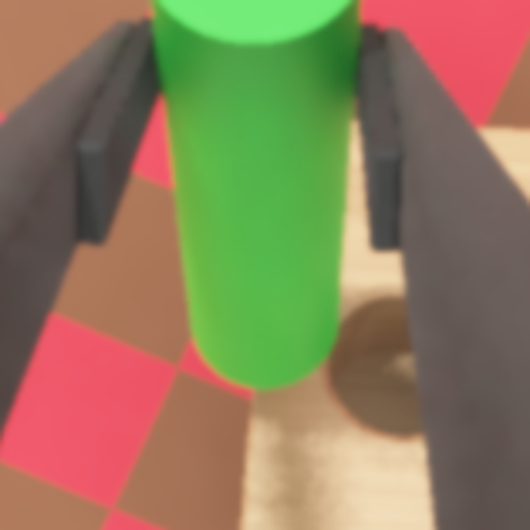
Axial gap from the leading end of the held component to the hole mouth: 10.9 mm
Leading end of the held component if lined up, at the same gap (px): (406, 327)
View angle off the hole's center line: 22 degrees
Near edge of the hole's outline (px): (398, 433)
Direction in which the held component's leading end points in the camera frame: [-0.01, 0.63, 0.78]
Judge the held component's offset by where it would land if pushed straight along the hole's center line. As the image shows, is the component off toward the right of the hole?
No
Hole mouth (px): (401, 360)
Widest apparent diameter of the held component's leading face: 148 px
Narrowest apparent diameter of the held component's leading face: 139 px
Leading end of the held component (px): (264, 316)
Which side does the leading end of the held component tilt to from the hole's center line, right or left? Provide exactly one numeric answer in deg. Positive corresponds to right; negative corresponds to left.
0
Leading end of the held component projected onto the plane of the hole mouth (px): (265, 349)
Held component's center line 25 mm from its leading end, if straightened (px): (262, 229)
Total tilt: 0 degrees
